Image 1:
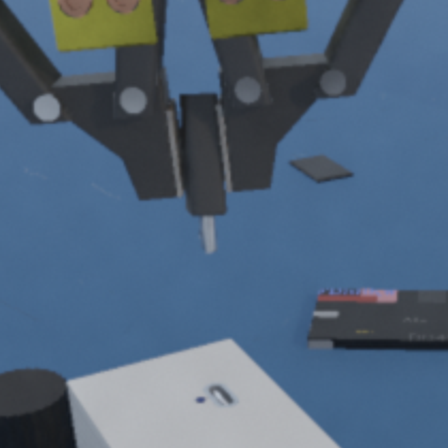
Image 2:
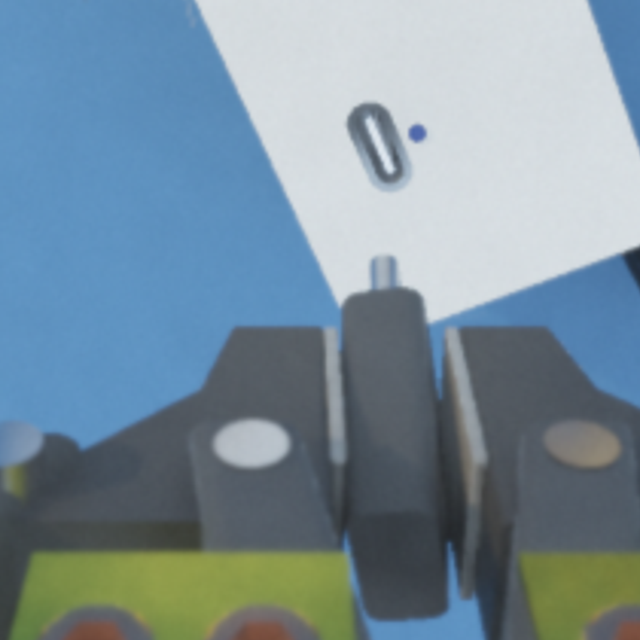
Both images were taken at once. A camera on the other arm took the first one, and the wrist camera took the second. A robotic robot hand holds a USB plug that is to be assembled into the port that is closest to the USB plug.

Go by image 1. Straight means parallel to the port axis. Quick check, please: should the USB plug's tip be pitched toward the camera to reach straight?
No
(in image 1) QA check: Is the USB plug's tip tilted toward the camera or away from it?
The tip is tilted 15° toward the camera.
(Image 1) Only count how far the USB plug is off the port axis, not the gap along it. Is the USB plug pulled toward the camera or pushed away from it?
pushed
